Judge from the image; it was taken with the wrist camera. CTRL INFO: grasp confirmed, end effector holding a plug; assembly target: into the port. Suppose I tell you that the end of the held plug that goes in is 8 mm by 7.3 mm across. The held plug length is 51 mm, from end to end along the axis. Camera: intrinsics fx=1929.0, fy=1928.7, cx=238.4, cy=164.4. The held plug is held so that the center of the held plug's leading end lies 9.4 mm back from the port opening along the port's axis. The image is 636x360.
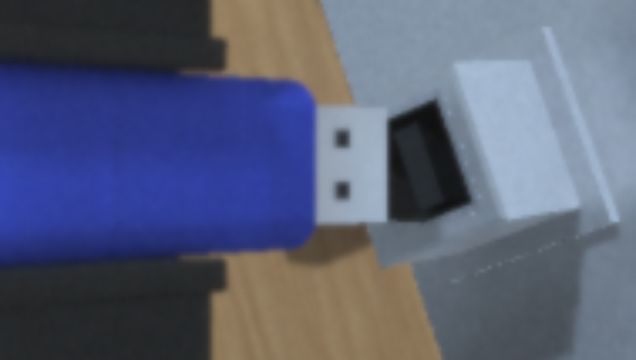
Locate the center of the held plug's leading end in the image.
[346, 164]
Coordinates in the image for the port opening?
[413, 167]
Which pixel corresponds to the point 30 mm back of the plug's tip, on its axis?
[55, 164]
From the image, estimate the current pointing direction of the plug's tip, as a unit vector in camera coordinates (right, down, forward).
[0.62, 0.00, 0.78]
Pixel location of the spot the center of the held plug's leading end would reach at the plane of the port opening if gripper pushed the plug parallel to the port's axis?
[411, 157]
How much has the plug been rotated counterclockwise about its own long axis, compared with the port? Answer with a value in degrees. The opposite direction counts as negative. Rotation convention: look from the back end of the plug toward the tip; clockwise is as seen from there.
-20
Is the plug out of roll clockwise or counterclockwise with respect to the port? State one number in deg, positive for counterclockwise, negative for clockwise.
-20
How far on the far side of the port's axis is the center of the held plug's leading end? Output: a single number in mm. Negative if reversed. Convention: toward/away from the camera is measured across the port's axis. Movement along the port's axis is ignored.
0.0
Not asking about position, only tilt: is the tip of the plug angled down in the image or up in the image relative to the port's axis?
Down
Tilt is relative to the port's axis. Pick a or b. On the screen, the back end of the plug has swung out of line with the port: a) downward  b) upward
b
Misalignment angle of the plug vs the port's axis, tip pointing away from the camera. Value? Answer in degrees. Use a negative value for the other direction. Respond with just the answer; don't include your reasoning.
-3
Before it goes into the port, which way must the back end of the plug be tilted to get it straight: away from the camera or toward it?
The back end must be tilted 3° toward the camera.
